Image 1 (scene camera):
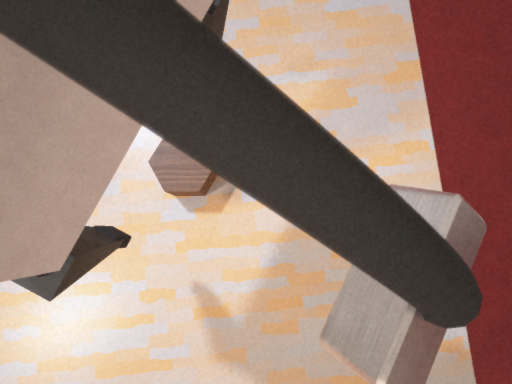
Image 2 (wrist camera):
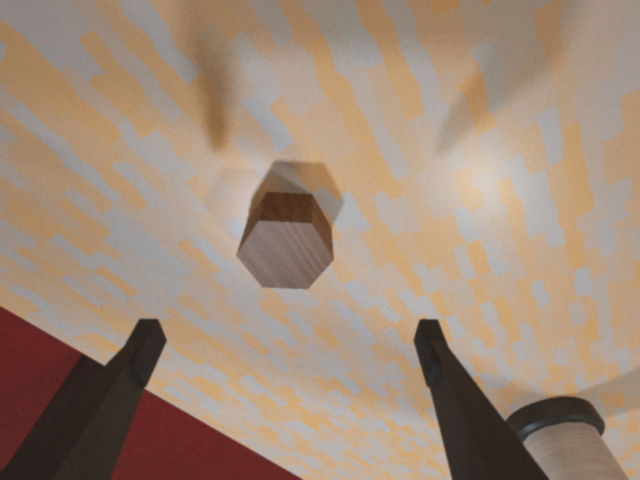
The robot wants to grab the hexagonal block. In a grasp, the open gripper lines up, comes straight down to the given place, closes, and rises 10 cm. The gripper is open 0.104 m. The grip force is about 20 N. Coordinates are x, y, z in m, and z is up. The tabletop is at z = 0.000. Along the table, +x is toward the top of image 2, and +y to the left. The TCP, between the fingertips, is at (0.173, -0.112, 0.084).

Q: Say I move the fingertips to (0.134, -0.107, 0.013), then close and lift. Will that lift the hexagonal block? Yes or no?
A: No

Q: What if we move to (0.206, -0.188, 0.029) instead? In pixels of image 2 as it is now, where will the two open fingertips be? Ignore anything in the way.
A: (343, 193) and (552, 195)

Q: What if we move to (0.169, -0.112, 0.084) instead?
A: (166, 335) and (414, 336)

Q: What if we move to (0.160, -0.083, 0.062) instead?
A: (127, 312) and (341, 312)

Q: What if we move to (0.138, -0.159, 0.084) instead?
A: (283, 376) and (500, 376)

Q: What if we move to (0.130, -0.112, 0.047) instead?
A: (209, 327) and (388, 327)

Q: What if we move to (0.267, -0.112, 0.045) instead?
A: (129, 58) and (434, 62)

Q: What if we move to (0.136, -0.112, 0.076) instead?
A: (190, 366) and (399, 366)

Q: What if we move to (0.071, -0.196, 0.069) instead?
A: (350, 415) and (514, 415)
